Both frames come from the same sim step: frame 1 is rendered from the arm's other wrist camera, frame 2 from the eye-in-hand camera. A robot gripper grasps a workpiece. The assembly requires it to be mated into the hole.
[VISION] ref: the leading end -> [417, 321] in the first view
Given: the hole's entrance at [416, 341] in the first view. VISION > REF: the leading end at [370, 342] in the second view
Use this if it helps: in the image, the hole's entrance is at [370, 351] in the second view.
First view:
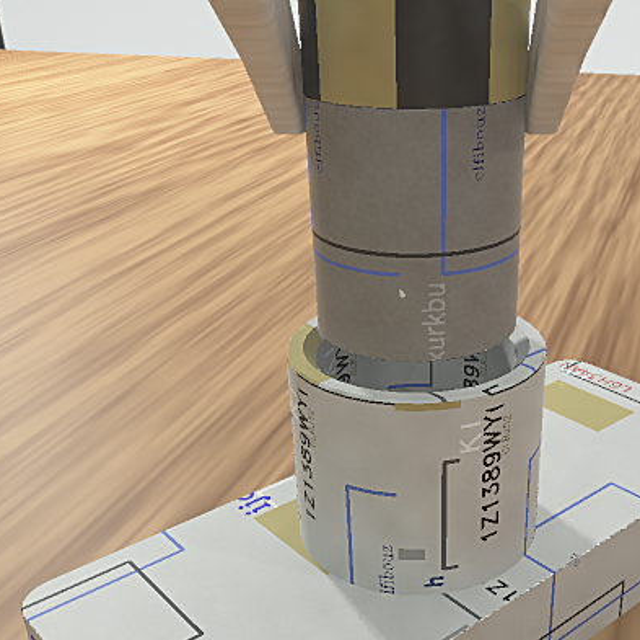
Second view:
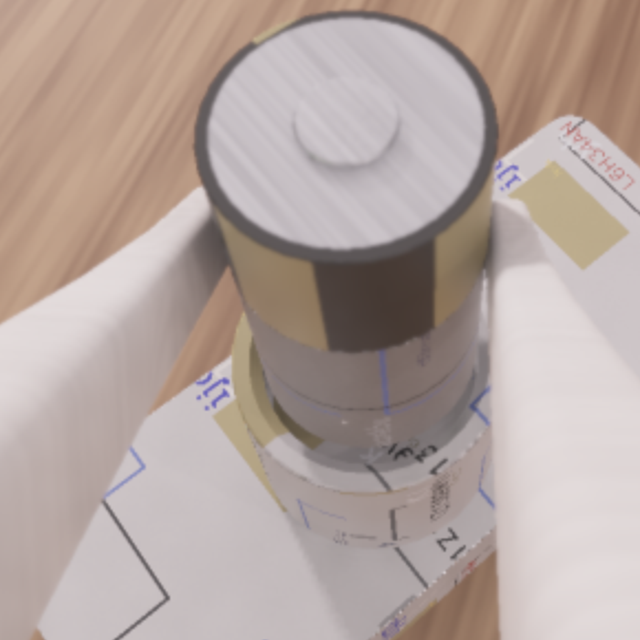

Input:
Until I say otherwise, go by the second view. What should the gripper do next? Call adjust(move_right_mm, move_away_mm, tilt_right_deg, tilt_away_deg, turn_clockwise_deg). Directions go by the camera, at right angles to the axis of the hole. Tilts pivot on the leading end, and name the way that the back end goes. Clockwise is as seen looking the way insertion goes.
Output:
adjust(-0.1, -0.1, 0, 0, 0)
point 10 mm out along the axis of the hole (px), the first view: [416, 285]
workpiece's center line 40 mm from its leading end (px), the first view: [414, 68]
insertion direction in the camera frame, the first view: [0.00, 0.89, 0.46]
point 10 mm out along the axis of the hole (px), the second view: [367, 326]
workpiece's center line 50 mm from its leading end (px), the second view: [352, 177]
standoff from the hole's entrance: 3.6 mm
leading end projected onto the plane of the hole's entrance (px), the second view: [371, 351]
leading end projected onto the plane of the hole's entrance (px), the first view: [417, 341]
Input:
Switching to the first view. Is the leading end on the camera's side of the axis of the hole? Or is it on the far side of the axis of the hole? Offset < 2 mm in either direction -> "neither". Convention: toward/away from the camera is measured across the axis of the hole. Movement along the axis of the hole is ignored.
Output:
neither
